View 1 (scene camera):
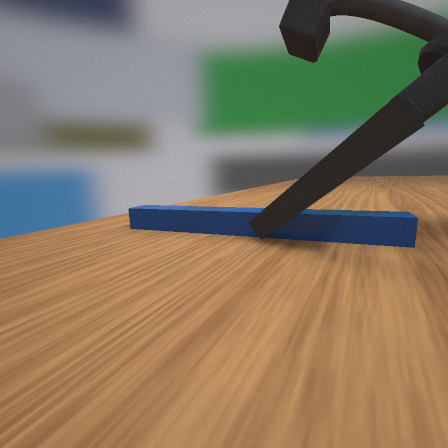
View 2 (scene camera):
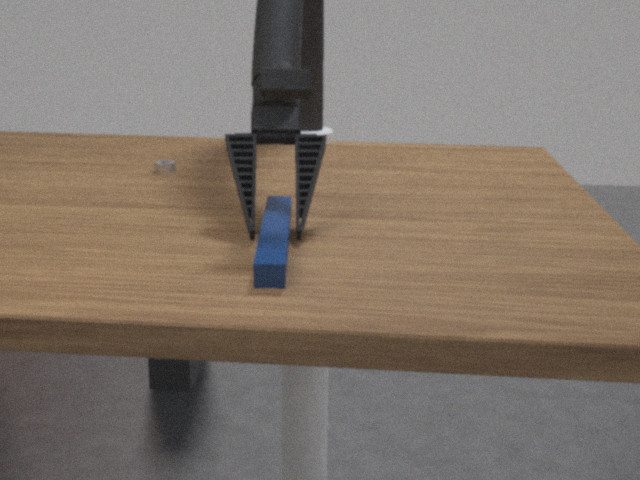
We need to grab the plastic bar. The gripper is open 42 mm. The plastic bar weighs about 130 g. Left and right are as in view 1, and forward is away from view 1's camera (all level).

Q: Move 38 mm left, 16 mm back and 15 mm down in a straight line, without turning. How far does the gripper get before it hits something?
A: About 4 mm
